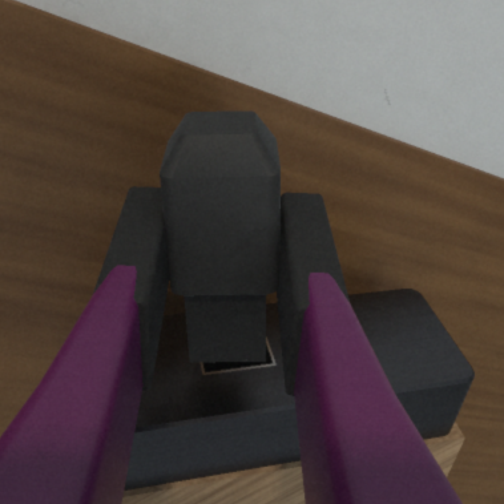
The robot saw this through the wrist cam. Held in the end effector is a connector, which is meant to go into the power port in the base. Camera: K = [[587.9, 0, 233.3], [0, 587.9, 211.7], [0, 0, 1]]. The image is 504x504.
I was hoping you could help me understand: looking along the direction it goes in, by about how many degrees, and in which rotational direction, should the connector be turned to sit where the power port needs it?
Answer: 13° counterclockwise

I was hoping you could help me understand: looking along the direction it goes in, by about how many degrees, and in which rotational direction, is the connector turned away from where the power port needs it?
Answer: 13° clockwise

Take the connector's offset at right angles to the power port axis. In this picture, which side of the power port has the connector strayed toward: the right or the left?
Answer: It has strayed toward the left.

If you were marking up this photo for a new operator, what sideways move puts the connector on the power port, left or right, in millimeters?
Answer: Right, 1.1 mm

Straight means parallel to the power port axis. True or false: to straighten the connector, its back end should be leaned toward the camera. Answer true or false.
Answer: true

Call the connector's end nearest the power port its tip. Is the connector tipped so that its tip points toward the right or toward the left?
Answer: Its tip points toward the right.

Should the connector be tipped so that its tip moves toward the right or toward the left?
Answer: Its tip should move toward the left.

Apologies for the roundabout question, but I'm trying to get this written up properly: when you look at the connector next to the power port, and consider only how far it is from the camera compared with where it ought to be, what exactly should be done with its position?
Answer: Move it farther from the camera

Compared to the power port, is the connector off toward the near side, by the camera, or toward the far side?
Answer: Toward the near side, 9.1 mm.

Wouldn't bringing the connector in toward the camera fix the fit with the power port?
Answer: No
